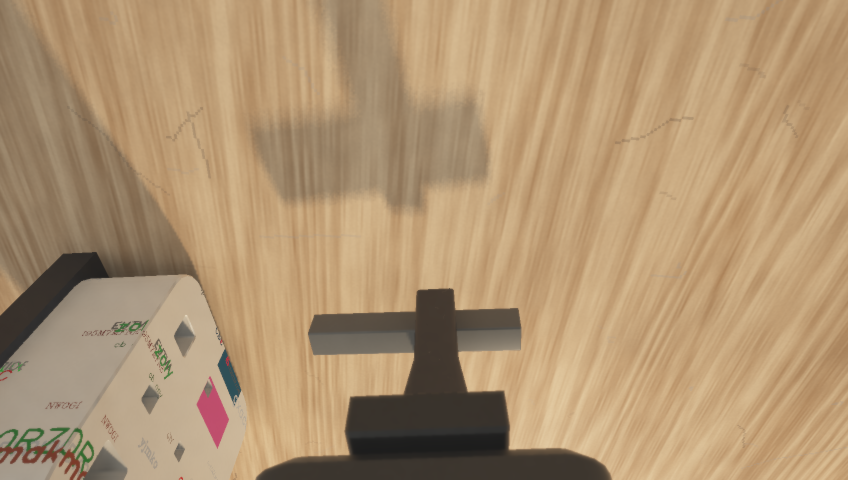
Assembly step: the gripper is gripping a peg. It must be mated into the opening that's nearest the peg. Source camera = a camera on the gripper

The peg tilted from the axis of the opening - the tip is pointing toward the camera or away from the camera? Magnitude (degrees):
Away, 2 deg
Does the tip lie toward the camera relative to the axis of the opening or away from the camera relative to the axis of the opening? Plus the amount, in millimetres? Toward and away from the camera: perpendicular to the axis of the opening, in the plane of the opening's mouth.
Toward, 2.1 mm
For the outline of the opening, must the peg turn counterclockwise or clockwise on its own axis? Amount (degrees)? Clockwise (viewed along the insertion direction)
Counterclockwise, 2 deg
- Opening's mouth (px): (185, 336)
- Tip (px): (313, 334)
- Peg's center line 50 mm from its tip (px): (505, 329)
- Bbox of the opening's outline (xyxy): [174, 314, 195, 357]
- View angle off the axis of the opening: 62 deg
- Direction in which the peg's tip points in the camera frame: [-0.99, 0.04, 0.10]
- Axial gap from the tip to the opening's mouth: 36.2 mm
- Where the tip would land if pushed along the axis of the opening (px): (181, 339)
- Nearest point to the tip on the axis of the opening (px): (316, 331)
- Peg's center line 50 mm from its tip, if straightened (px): (504, 327)
